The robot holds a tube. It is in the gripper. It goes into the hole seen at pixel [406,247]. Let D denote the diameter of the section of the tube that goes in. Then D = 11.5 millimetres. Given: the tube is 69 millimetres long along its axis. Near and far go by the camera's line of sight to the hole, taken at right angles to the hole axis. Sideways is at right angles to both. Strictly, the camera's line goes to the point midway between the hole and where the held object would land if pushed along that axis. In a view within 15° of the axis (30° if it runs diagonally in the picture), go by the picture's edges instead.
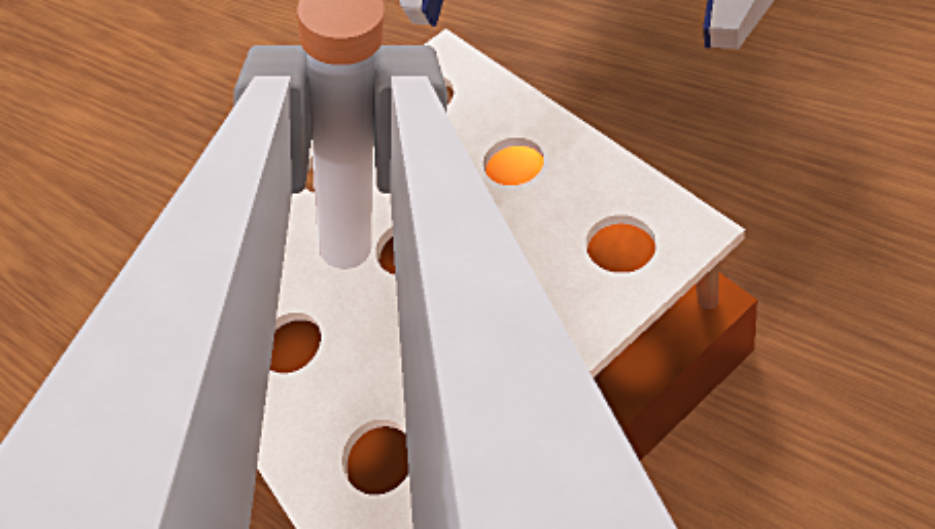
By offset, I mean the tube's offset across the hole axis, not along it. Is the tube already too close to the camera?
Yes

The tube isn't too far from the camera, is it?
No, it isn't.

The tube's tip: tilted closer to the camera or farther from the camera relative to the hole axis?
farther

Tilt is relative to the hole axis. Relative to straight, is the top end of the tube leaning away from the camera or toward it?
It leans 6 degrees toward the camera.

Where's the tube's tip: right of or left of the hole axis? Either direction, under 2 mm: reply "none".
left

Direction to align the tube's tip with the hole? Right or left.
right

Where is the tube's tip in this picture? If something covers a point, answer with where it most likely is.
(344, 248)

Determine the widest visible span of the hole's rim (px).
63

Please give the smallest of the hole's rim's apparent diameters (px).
52

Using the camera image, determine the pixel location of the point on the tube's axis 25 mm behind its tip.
(343, 177)

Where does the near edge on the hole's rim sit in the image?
(418, 271)

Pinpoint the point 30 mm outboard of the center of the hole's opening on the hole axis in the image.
(373, 173)

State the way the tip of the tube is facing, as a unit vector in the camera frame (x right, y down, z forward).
[0.00, 0.69, 0.72]

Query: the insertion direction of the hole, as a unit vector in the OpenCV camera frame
[0.28, 0.67, 0.69]

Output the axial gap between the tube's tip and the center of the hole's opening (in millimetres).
24.3

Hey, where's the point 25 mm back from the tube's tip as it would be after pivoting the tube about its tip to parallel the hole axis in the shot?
(308, 178)
